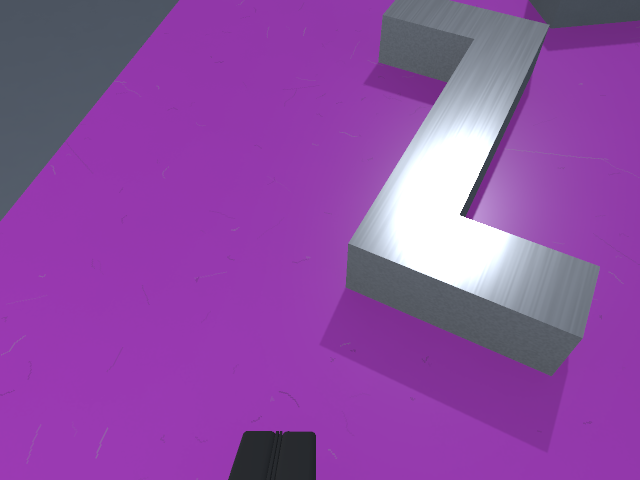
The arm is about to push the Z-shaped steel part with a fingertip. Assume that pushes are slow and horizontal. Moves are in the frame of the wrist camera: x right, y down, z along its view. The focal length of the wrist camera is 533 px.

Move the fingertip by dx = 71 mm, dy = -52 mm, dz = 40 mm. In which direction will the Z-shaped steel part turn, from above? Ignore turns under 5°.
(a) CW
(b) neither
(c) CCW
c

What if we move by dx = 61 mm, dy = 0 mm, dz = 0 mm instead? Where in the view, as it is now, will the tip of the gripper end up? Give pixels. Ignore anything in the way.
(546, 476)

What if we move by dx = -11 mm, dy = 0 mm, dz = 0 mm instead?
(232, 476)
